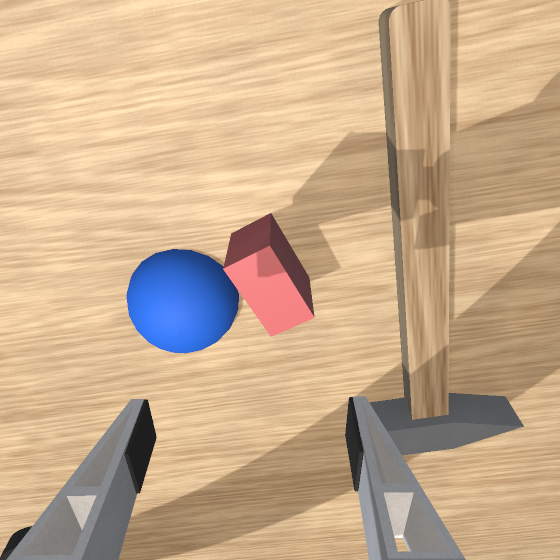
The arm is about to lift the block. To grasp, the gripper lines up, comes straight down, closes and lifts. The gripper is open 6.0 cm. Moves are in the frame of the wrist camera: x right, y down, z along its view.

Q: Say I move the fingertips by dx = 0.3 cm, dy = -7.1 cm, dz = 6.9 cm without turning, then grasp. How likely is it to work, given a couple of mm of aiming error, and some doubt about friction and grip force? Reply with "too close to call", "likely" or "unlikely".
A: unlikely

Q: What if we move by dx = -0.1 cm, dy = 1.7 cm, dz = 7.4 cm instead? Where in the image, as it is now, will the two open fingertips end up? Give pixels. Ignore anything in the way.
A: (197, 403) and (321, 402)

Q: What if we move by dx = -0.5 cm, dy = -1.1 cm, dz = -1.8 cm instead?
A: (114, 398) and (340, 395)
